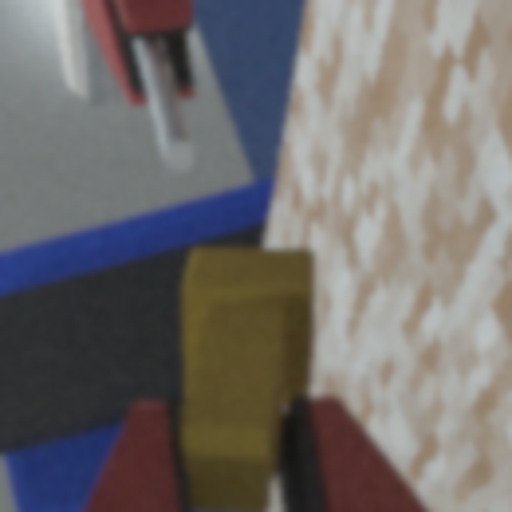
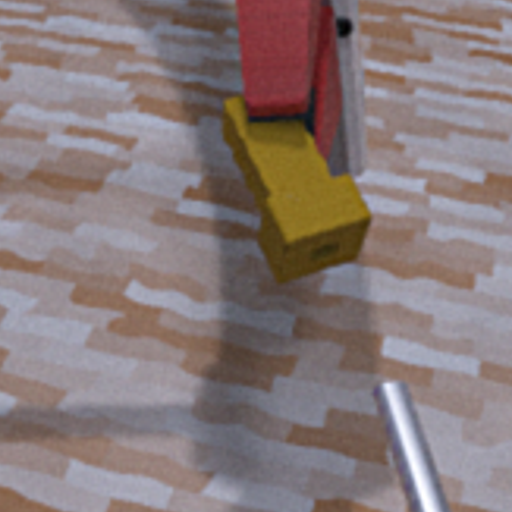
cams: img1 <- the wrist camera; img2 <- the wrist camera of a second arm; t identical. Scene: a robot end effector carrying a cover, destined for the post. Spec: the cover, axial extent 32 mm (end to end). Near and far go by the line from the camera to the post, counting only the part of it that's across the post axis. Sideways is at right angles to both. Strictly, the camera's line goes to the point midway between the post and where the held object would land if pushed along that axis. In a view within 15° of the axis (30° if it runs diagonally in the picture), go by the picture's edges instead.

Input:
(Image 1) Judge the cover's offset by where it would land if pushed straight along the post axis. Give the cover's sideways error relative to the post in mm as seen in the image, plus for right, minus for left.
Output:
+4.2 mm
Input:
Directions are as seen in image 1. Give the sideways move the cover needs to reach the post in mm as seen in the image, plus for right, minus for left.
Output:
-4.2 mm
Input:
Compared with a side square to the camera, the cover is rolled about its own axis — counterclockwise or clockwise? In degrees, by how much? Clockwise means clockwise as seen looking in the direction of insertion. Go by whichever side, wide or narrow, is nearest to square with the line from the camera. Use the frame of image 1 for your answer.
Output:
8.2 degrees counterclockwise
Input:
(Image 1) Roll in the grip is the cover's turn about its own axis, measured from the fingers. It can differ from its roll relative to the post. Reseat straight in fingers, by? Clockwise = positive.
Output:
+7.1°
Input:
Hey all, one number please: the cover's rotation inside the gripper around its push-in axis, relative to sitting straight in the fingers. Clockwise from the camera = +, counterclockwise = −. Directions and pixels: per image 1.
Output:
-7.1°
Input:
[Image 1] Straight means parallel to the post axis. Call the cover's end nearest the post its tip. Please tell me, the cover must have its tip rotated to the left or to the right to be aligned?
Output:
To the left.
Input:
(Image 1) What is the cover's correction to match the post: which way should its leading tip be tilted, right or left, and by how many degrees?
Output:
Left, 12.6 degrees
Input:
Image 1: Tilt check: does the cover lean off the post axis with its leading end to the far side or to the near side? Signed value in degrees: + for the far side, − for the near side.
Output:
15.4
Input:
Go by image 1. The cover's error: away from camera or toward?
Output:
Toward the camera.
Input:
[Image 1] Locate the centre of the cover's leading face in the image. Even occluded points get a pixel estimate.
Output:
(254, 306)
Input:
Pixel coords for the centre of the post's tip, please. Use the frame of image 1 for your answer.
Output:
(179, 156)
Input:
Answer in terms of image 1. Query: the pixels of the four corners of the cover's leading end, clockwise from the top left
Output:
(191, 246), (315, 247), (314, 363), (195, 361)
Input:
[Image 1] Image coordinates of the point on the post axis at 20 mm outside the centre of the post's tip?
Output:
(203, 251)
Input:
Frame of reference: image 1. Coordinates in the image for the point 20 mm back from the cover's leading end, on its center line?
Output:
(238, 404)
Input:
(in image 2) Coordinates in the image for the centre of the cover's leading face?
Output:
(324, 251)
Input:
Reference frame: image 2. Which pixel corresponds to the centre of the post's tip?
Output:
(390, 390)
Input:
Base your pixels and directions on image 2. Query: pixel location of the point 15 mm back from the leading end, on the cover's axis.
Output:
(288, 180)
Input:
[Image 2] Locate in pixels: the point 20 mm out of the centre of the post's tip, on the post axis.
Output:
(355, 289)
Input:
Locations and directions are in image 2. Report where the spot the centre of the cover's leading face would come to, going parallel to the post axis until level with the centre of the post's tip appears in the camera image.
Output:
(376, 409)
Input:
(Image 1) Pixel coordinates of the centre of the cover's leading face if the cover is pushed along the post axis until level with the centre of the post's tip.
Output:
(207, 143)
